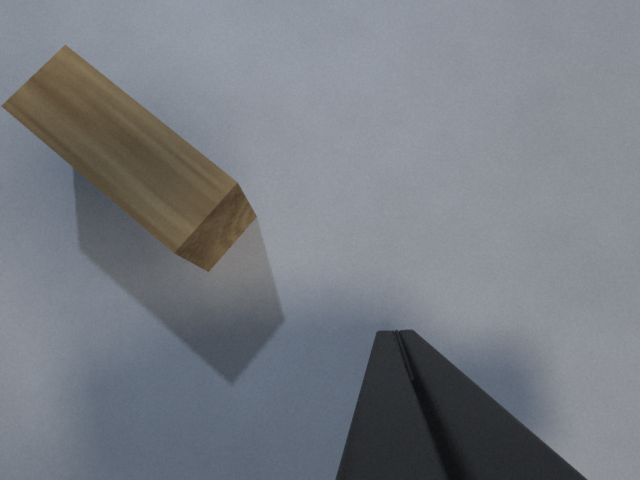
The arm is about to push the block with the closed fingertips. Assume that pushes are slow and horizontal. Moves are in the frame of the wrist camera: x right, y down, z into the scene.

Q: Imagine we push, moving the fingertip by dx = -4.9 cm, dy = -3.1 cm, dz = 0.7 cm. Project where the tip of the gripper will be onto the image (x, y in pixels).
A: [222, 228]

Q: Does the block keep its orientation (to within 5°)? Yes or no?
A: Yes

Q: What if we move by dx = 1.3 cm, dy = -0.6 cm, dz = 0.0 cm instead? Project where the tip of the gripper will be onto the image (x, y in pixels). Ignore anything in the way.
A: [443, 320]
